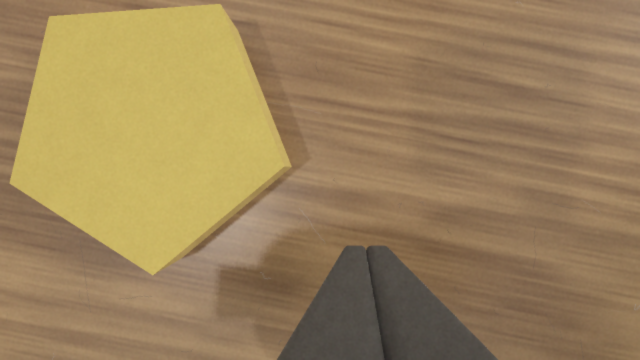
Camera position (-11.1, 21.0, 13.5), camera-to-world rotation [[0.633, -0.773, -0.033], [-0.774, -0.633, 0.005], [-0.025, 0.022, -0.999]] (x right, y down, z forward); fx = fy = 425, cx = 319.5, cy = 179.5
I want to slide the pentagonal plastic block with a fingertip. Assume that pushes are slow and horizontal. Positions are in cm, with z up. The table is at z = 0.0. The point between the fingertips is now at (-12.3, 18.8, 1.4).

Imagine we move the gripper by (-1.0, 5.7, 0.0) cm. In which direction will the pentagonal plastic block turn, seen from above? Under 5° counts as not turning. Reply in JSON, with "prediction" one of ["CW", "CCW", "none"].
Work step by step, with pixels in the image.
The push goes from (365, 251) to (189, 153).
In the image, it goes mostly left.
The center of mass is at (158, 133). Projected to the push's height, it's at (154, 132).
The push's line passes through the center of mass.
Pushing left, through the center of mass, slides it with almost no turn.
Answer: {"prediction": "none"}

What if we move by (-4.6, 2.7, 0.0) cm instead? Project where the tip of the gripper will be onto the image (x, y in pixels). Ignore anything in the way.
(194, 314)

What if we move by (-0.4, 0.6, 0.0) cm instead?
(342, 249)
